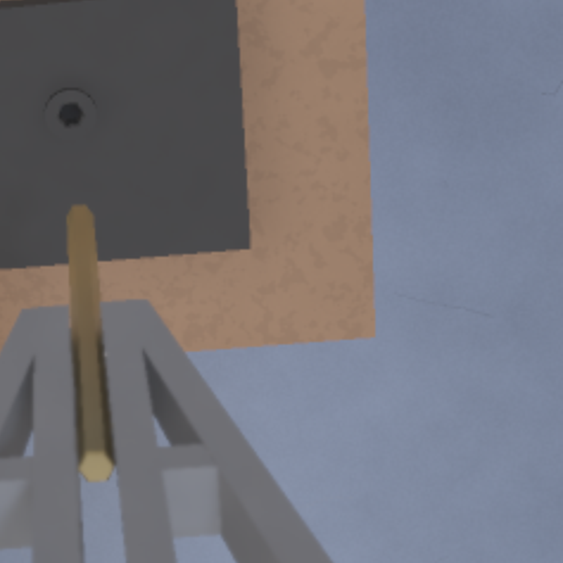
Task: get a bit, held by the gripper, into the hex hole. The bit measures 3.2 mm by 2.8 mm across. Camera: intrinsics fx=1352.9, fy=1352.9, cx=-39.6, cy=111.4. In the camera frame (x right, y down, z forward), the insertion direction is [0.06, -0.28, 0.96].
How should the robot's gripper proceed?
It's lined up and straight, so slide it straight in.

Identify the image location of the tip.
[79, 215]

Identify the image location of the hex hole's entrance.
[70, 115]

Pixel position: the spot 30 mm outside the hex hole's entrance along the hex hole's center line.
[75, 181]

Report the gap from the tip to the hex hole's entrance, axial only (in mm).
42.3

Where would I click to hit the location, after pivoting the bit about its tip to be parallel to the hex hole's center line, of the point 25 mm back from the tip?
[86, 302]

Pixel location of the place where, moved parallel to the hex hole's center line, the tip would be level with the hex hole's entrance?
[72, 115]
